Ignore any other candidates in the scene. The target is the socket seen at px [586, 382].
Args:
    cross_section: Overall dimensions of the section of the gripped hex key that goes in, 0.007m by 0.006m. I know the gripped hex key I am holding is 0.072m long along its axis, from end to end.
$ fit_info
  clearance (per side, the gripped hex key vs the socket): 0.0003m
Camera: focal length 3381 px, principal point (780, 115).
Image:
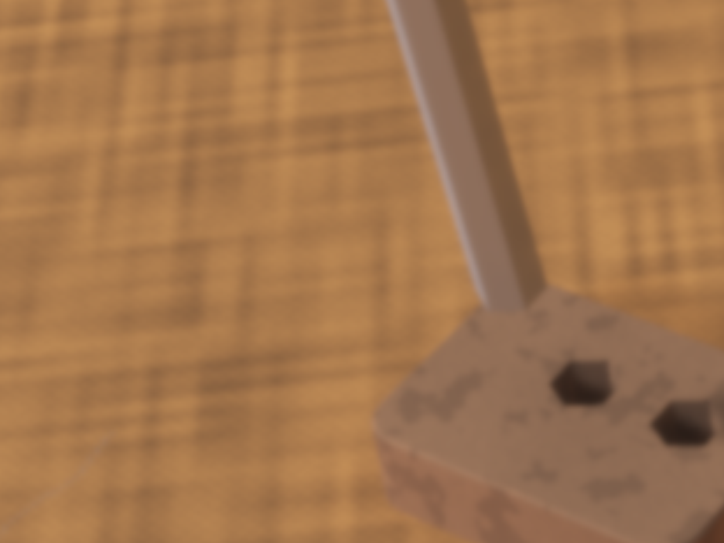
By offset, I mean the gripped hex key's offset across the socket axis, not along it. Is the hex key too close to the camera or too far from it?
Too close

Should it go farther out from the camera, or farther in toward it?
Farther out from the camera, 3.0 mm.

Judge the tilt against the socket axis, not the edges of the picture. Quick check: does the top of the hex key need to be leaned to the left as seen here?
No.

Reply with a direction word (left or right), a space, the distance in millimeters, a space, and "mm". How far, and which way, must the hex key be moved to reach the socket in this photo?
right 5.7 mm

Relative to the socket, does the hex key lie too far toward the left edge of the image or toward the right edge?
It lies too far toward the left edge.

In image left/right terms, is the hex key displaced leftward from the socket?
Yes

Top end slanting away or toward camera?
toward
